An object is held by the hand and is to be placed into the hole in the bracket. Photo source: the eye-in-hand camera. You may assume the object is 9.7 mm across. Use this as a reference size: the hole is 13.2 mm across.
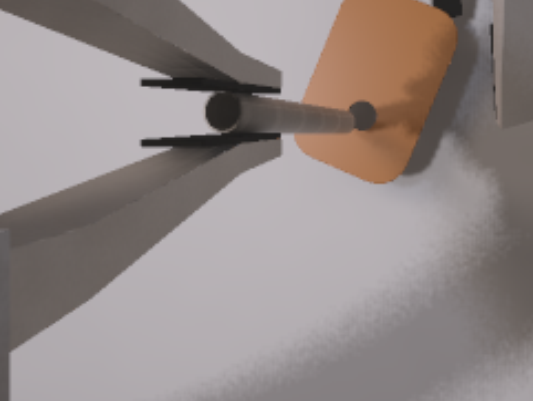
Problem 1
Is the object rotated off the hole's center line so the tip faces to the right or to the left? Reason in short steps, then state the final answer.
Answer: Tip at [343, 122]
50 mm back along its center line: [300, 118]
If it were straight, that would be at [318, 124]
The difference has a component of 18.7 px to the left
At about 3.13 px/mm, that's 18.7 / 3.13 = 6.0 mm
Its rear end leans asin(6.0 / 50) = 7° that way, so its tip points to the right
Answer: Right
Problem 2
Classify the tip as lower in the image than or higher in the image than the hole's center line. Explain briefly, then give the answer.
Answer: Tip at [343, 122], hole at [361, 115]
Gap along the axis ≈ 19.9 mm
Pushed straight in, it lands at [350, 121]
Its miss has a component of 6.1 px toward the bottom of the picture
Scale that way ≈ 2.28 px/mm
Offset = 6.1 / 2.28 = 2.7 mm
Answer: Lower
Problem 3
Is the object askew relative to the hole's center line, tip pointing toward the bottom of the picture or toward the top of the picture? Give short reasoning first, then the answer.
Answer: Tip at [343, 122]
50 mm back along its center line: [300, 118]
If it were straight, that would be at [318, 124]
The difference has a component of 5.9 px toward the top of the picture
At about 3.2 px/mm, that's 5.9 / 3.2 = 1.8 mm
Its rear end leans asin(1.8 / 50) = 2° that way, so its tip points toward the bottom of the picture
Answer: Down
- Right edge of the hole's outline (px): [376, 115]
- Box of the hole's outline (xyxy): [347, 100, 376, 130]
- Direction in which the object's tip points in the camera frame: [0.24, 0.04, 0.97]
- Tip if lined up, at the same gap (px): [355, 115]
